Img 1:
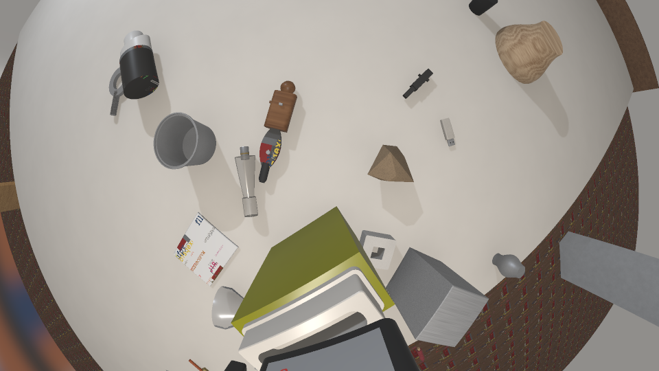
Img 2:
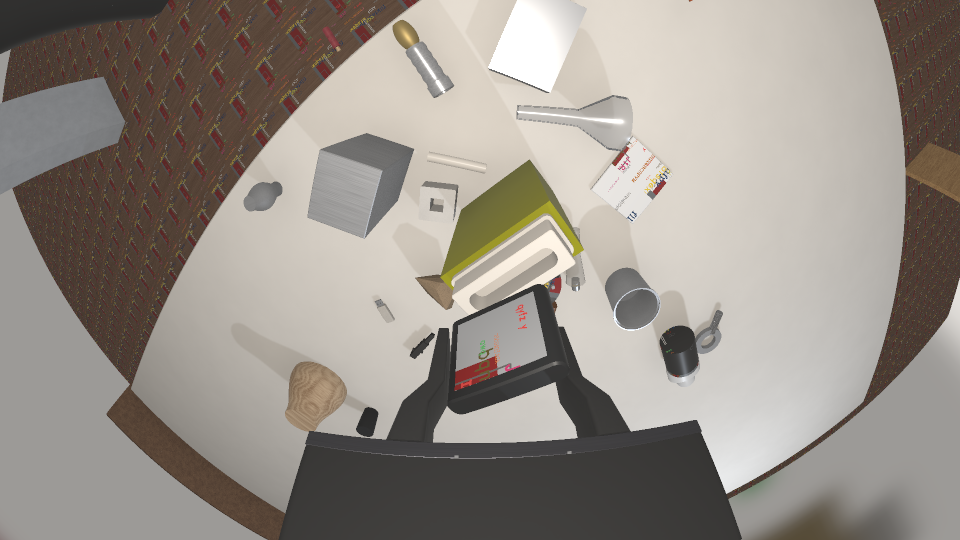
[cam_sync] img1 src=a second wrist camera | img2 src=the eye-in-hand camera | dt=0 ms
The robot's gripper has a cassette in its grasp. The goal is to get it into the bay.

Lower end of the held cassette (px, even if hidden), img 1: [328, 351]
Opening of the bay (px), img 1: [309, 344]
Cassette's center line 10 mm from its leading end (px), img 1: [328, 369]
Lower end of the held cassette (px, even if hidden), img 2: [499, 310]
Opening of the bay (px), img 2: [512, 281]
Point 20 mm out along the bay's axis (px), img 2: [513, 303]
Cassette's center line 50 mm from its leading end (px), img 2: [506, 392]
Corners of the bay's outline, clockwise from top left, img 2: [465, 298], [548, 244], [561, 261], [479, 313]
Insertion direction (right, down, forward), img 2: [0.05, -0.48, 0.88]
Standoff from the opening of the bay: 12.9 mm
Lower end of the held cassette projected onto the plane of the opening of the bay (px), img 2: [499, 296]
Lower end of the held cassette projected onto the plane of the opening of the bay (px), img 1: [326, 329]

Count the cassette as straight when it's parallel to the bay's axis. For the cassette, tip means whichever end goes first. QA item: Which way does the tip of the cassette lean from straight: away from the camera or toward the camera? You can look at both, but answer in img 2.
The tip leans 4° toward the camera.

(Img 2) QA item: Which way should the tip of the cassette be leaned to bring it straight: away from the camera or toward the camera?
The tip should be leaned 4° away from the camera.

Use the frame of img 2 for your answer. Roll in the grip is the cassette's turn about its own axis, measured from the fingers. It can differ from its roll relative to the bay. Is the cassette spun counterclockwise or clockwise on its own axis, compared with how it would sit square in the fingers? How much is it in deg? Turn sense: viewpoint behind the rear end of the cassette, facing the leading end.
Counterclockwise, 31°

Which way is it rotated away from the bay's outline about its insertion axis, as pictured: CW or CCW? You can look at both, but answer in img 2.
CW

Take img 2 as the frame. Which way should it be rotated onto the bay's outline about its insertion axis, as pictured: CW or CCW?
CCW

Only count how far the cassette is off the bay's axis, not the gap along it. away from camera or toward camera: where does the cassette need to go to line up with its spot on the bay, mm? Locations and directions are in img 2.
toward camera, 8.8 mm

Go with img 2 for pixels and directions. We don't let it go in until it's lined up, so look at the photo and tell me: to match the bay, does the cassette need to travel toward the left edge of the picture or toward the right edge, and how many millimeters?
Toward the right edge, 6.8 mm

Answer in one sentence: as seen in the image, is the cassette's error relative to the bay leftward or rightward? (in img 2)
Its error is leftward.

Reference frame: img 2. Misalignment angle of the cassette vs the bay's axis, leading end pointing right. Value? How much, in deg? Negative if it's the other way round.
-3

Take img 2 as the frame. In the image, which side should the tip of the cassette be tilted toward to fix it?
Right
